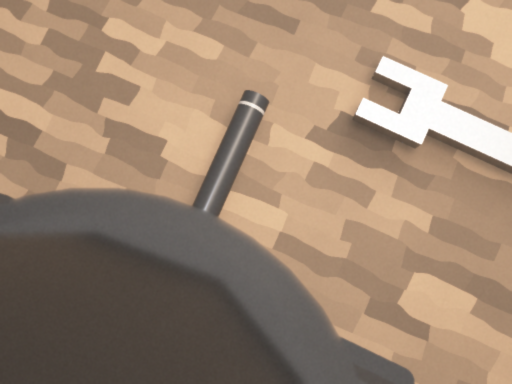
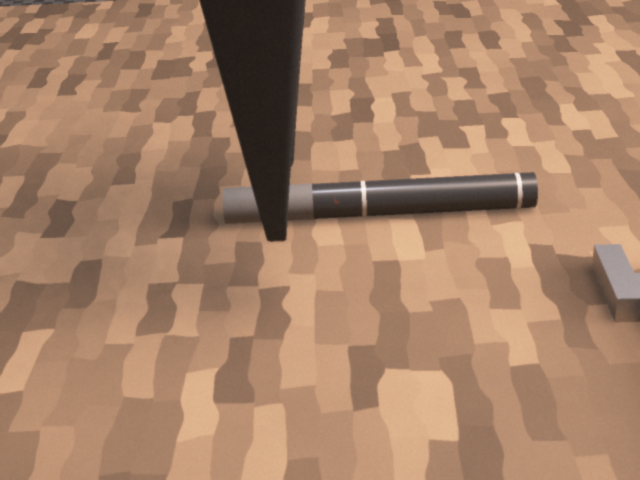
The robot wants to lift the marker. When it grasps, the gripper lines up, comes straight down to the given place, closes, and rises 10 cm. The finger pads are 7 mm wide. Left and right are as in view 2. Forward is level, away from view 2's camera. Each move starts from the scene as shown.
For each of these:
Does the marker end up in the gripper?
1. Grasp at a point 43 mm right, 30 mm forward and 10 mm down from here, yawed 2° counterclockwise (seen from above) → No
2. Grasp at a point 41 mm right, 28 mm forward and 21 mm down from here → Yes
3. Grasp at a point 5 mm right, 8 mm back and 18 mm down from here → No
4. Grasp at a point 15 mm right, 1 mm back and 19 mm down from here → No
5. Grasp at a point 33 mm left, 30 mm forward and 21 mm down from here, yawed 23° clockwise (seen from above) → No
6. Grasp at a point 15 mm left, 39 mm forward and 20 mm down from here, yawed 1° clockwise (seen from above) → Yes
